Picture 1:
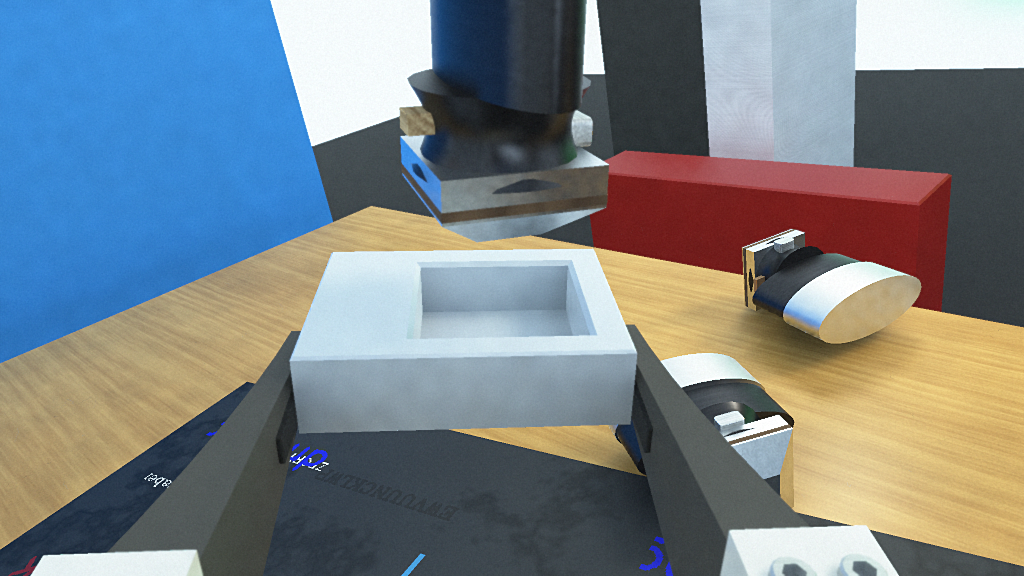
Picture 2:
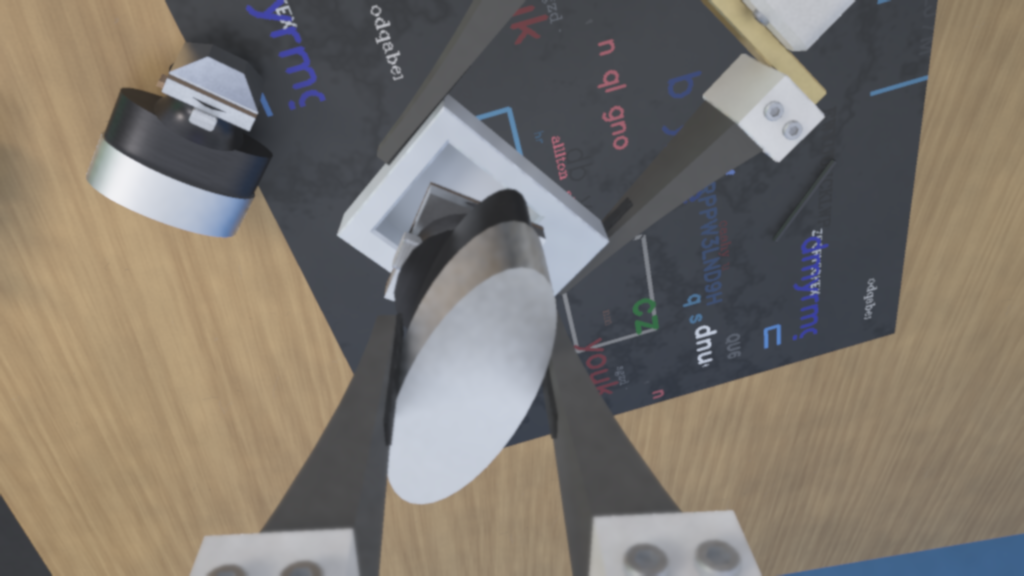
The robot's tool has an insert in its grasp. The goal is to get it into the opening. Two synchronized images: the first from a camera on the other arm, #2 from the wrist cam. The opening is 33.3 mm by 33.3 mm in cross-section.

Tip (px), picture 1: (498, 226)
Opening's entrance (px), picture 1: (498, 295)
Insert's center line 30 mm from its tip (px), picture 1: (498, 67)
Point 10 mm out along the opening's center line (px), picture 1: (498, 250)
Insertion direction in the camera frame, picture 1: [-0.01, 0.90, 0.43]
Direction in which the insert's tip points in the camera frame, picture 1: [-0.01, 0.90, 0.44]
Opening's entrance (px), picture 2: (457, 224)
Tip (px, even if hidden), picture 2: (463, 242)
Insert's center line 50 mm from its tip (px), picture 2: (466, 346)
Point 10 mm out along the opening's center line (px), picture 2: (457, 239)
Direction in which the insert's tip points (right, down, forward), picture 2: [-0.07, -0.48, 0.88]
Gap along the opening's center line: 15.9 mm
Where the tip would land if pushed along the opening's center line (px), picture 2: (463, 218)
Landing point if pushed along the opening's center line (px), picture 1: (498, 300)
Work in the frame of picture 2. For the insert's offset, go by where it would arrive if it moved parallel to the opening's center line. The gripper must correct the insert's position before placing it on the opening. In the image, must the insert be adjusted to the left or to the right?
To the left
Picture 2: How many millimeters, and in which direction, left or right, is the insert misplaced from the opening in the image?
1.6 mm, right
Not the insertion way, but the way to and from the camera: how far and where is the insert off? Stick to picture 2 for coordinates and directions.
1.7 mm too close to the camera
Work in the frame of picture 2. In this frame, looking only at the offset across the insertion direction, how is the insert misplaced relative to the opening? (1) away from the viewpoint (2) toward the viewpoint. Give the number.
2
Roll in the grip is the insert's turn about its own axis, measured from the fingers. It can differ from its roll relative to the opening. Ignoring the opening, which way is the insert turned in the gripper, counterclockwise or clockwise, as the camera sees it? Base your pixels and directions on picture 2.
It's turned clockwise in the gripper.
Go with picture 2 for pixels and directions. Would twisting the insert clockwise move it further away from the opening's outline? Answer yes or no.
No
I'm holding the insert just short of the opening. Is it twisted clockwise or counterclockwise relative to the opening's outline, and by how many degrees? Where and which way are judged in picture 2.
Counterclockwise, 16 degrees.
